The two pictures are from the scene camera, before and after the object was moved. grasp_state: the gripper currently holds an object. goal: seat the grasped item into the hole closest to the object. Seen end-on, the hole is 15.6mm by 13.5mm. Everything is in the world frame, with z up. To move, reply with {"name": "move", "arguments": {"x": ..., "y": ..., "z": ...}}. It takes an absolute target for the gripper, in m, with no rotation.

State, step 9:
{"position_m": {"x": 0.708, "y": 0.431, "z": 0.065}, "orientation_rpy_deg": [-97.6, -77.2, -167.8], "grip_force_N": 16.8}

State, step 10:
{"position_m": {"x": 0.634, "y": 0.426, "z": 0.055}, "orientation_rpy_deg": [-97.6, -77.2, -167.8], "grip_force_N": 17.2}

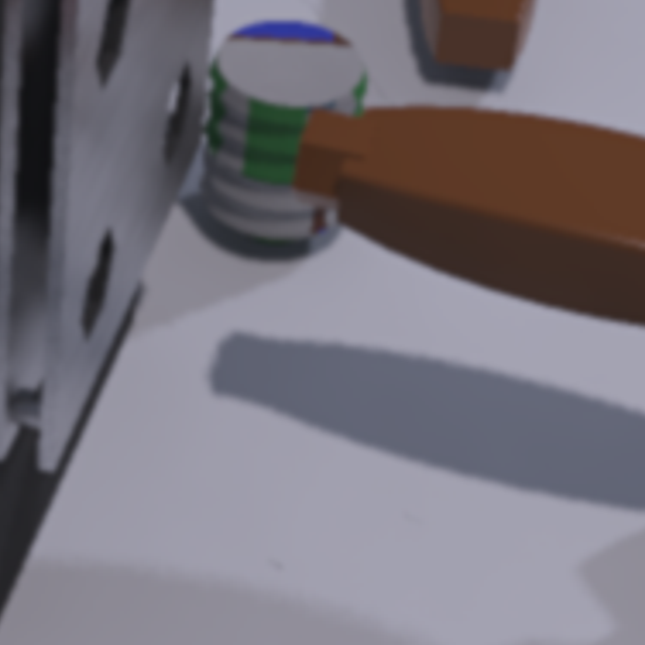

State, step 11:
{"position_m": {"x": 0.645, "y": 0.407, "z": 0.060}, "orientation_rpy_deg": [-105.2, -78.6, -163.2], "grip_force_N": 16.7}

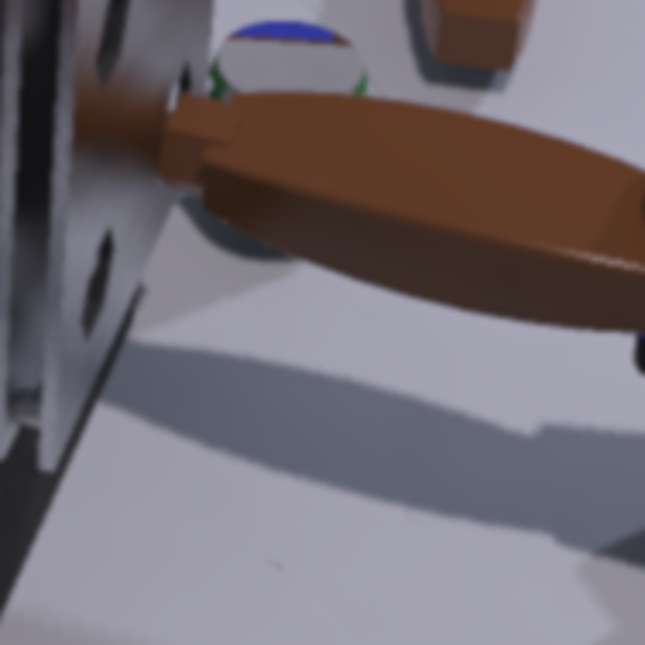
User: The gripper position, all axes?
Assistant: {"x": 0.645, "y": 0.407, "z": 0.060}
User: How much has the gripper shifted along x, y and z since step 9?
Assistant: {"x": -0.063, "y": -0.024, "z": -0.005}
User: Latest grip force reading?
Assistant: 16.7 N
